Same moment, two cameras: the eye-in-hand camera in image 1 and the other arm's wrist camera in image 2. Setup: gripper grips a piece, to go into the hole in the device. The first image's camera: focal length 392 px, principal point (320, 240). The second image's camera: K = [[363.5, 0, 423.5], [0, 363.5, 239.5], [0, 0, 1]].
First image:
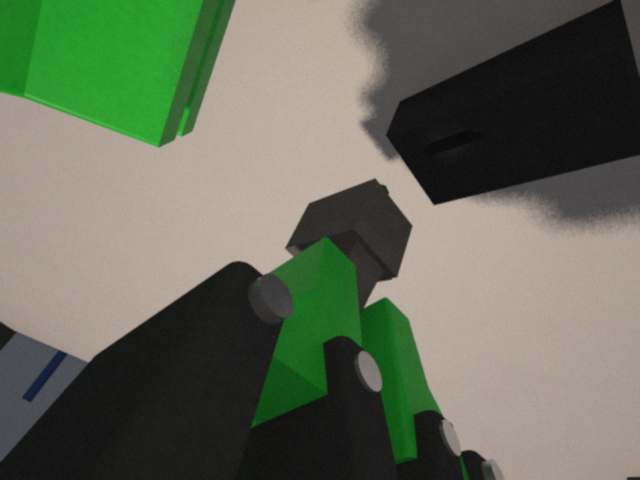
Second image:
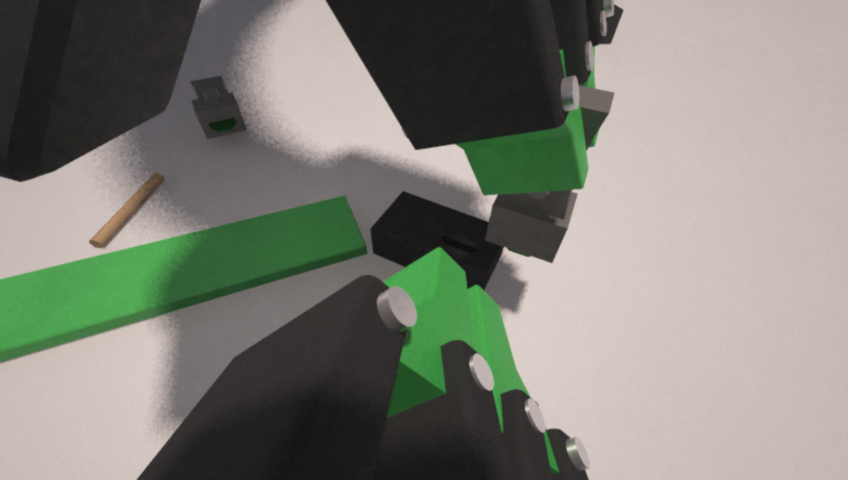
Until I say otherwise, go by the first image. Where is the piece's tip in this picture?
(369, 189)
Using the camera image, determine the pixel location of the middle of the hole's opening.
(450, 142)
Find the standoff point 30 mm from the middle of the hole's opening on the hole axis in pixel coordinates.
(421, 252)
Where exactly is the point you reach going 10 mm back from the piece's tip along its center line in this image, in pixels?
(356, 219)
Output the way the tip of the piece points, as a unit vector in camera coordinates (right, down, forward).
[0.35, -0.74, 0.57]
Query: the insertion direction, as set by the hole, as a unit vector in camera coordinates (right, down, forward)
[0.35, -0.76, 0.55]
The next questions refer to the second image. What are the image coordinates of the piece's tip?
(518, 252)
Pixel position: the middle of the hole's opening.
(459, 245)
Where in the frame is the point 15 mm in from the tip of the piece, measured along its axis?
(529, 218)
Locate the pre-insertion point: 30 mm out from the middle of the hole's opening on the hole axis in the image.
(469, 174)
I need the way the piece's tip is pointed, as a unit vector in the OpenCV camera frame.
[-0.01, 0.66, 0.75]
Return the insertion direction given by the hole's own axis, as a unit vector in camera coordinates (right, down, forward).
[-0.03, 0.67, 0.74]
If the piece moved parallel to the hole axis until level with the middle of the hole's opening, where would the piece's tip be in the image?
(514, 266)
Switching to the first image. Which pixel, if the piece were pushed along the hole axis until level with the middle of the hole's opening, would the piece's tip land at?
(376, 169)
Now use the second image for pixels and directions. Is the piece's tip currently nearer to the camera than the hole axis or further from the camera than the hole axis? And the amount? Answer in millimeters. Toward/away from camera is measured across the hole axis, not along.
3.2 mm nearer
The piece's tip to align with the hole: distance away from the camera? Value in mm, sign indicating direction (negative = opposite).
3.2
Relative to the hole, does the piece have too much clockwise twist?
No.
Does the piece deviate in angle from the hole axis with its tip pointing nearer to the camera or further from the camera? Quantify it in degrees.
1° further
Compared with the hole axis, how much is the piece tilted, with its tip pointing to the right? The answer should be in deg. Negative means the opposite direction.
1
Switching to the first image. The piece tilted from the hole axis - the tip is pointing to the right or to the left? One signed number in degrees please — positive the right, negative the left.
0
